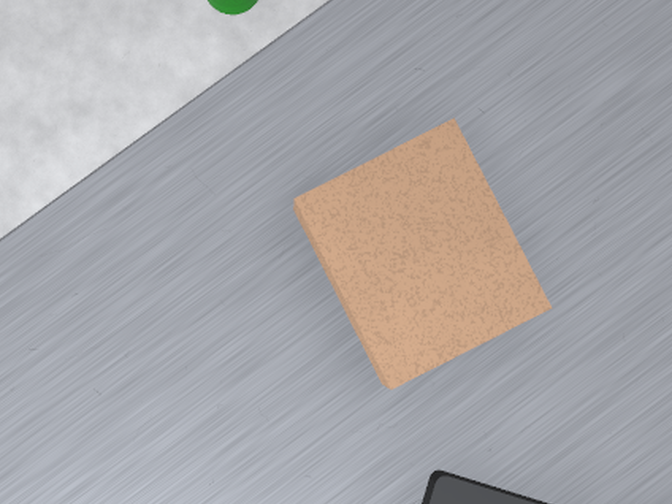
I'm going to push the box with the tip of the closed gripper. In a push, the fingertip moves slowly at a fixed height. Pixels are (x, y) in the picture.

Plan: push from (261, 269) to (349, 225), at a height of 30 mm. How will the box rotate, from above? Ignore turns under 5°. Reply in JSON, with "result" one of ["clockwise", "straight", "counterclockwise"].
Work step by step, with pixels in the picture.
In the picture, it goes mostly right.
The center of mass is at (416, 256).
The push's line passes above the center of mass.
Pushing right, above the center of mass, turns it clockwise.
Answer: {"result": "clockwise"}
